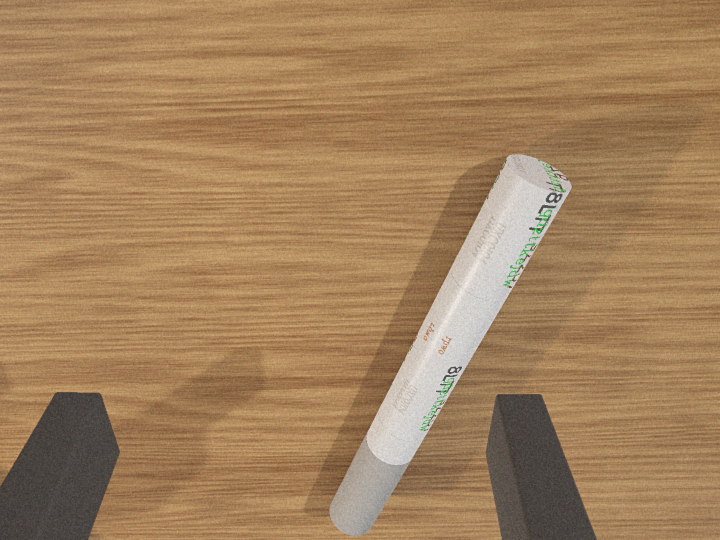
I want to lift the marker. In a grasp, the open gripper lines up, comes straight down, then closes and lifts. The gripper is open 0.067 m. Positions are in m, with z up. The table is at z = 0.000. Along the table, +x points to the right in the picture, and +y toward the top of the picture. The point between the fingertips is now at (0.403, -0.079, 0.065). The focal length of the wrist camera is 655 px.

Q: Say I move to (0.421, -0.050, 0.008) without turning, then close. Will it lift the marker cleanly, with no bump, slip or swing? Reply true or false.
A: false

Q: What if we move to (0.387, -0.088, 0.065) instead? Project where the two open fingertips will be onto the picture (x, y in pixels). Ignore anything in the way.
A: (33, 458) and (395, 459)

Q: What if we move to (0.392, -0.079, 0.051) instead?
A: (75, 368) and (421, 369)
